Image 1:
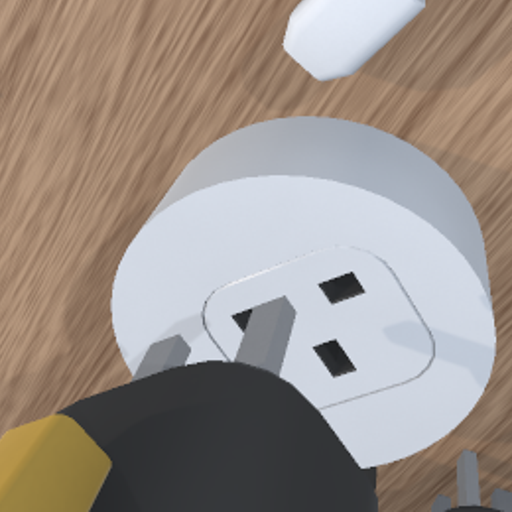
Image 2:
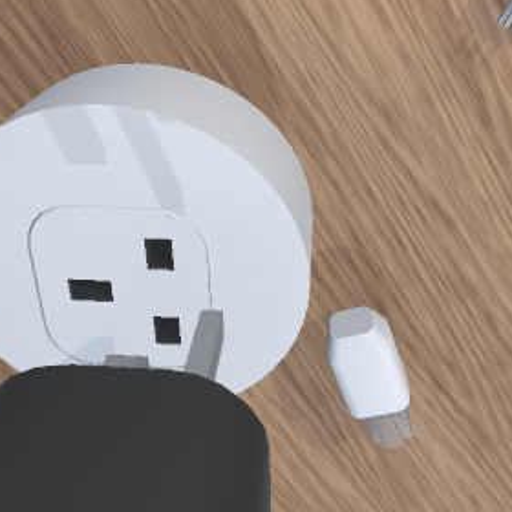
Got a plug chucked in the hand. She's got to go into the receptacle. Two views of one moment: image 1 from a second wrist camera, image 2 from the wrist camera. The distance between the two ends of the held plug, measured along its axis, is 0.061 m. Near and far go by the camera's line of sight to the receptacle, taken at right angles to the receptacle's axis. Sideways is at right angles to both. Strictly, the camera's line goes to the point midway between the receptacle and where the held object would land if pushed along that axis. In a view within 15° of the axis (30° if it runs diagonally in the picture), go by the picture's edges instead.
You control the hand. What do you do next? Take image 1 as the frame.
Move the plug 11.5 mm right and 11.1 mm farther from the camera. Then push it straight in.
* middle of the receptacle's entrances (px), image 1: x=318, y=335
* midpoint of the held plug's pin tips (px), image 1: x=250, y=363
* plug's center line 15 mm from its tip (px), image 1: x=223, y=446
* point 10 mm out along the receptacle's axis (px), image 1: x=309, y=375
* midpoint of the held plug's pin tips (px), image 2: x=167, y=363
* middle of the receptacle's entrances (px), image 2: x=122, y=292
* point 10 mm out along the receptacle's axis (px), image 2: x=105, y=326
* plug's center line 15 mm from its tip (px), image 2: x=142, y=439
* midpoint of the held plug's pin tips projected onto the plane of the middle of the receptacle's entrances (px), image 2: x=191, y=290
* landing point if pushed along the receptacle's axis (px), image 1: x=277, y=284
